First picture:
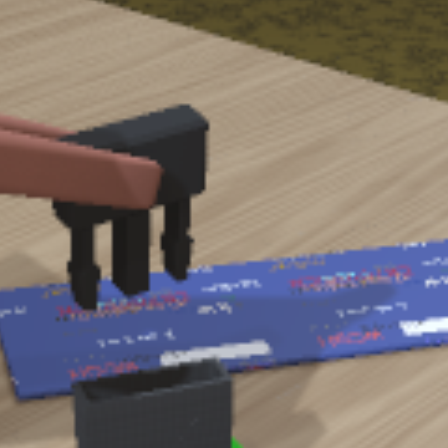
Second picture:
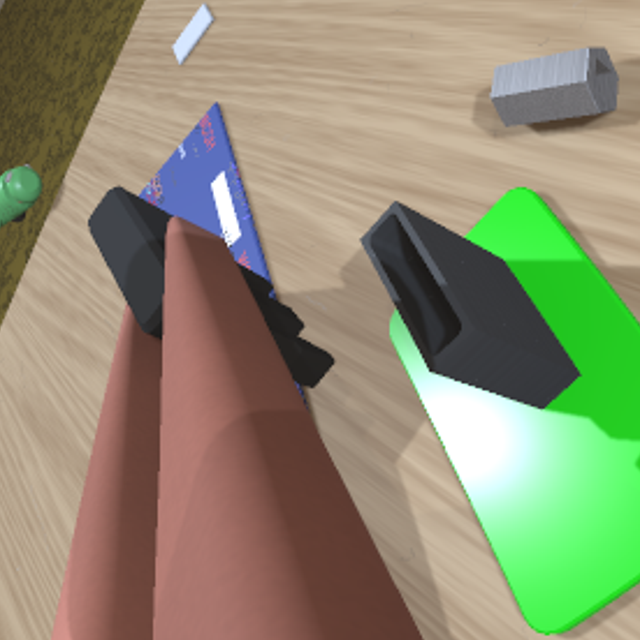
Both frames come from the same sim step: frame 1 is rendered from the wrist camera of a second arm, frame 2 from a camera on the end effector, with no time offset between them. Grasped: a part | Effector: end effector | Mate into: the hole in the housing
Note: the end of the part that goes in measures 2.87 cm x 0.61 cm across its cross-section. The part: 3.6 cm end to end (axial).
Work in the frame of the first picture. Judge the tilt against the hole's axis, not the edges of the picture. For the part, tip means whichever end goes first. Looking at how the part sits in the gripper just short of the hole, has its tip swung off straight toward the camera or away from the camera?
Its tip has swung 6° away from the camera.
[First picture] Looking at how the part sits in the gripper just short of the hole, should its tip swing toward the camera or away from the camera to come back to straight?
Its tip should swing 6° toward the camera.
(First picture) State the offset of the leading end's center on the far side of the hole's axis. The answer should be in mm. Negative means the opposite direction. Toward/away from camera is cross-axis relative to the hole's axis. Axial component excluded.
19
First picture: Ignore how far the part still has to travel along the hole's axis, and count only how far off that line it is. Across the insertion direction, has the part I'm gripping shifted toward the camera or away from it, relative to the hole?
It has shifted away from the camera.
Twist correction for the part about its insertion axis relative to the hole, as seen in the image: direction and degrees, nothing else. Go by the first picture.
clockwise 13°
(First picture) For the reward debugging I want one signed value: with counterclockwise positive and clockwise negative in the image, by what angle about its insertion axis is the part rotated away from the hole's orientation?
13°
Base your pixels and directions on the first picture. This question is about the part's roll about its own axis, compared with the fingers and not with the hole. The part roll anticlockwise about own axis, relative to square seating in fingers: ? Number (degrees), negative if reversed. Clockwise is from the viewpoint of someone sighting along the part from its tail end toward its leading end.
0
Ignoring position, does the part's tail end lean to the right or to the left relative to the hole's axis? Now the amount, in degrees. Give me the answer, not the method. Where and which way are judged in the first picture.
1° right
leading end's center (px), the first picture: (131,288)
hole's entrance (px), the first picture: (152,381)
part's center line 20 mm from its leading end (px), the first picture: (130,203)
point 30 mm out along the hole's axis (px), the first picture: (150,246)
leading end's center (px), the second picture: (289,331)
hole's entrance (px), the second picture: (412,280)
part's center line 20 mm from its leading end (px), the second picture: (204,289)
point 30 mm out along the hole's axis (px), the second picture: (280,220)
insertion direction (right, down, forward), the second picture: [0.80, 0.35, 0.48]
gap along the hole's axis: 11 mm
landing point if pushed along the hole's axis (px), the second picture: (336,347)
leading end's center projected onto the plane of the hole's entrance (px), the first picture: (132,336)
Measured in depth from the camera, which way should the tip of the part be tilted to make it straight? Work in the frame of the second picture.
Toward the camera
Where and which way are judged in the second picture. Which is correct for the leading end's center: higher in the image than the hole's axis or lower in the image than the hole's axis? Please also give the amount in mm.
16 mm lower
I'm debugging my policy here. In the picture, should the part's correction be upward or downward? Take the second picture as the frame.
Upward
